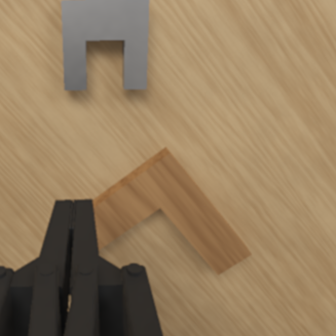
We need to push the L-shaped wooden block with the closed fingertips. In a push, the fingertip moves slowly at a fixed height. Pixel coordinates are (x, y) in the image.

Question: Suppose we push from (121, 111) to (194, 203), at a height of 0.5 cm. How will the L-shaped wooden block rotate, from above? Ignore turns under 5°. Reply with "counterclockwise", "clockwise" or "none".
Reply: clockwise

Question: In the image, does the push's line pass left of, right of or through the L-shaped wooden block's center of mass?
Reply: Right of it

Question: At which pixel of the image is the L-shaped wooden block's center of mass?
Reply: (160, 213)
